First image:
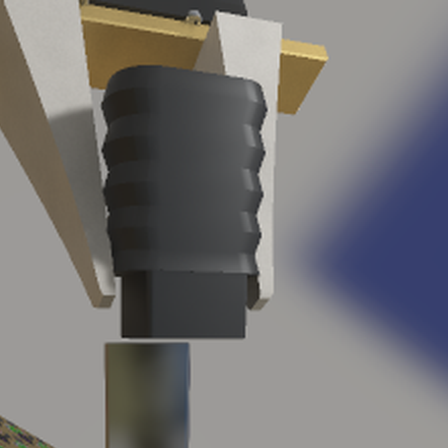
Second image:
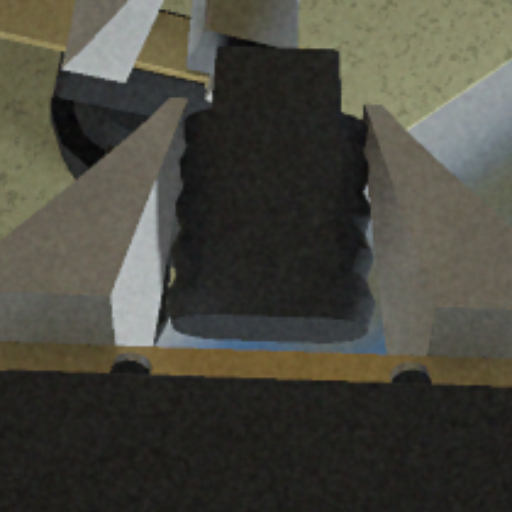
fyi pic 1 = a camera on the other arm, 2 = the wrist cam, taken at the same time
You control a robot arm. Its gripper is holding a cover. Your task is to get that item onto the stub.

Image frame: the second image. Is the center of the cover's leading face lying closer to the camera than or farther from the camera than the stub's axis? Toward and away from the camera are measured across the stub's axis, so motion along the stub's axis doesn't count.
Farther

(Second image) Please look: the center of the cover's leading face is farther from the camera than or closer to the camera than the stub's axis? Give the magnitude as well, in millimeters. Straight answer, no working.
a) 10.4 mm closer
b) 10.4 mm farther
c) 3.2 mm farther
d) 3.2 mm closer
c

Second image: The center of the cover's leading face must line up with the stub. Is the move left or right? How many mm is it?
Left, 8.5 mm

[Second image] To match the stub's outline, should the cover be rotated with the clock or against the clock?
with

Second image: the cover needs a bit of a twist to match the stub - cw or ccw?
cw
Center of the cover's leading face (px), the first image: (181, 338)
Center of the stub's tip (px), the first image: (147, 342)
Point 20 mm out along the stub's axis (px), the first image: (147, 263)
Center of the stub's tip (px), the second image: (241, 60)
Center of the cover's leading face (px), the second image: (277, 73)
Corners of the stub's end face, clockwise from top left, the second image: (204, 29), (299, 52), (273, 87), (184, 67)
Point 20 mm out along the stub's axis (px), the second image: (236, 137)
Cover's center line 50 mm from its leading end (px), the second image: (270, 283)
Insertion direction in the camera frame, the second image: [0.03, -0.88, 0.48]
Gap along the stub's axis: 1.1 mm
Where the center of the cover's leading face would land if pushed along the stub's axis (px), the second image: (277, 69)
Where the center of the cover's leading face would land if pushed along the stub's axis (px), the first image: (181, 342)
